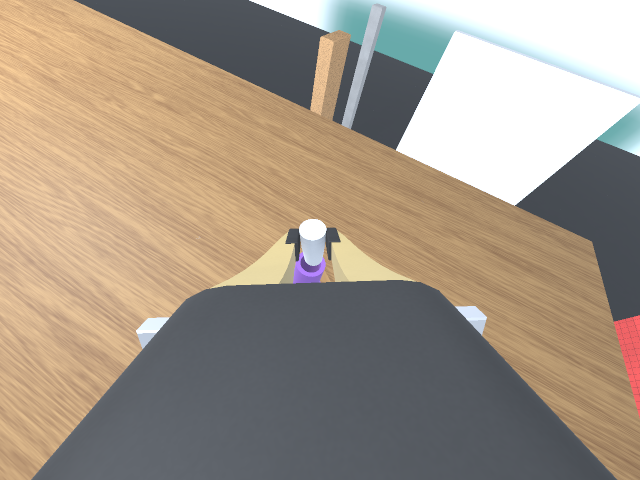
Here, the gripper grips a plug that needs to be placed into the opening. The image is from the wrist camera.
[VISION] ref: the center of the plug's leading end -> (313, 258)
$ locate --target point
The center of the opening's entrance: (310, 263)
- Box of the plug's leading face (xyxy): [304, 250, 322, 265]
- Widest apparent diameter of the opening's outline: 21 px
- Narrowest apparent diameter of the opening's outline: 18 px
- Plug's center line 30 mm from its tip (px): (312, 233)
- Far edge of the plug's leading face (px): (315, 250)
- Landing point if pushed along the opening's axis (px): (311, 266)

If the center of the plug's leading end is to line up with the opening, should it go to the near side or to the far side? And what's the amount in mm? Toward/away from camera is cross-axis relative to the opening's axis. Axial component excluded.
Far side, 3.0 mm

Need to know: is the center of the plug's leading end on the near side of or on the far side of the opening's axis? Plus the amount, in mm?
Near side, 3.0 mm

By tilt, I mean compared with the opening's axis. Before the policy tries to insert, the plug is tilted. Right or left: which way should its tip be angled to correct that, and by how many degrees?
Left, 9 degrees

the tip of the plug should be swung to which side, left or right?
left
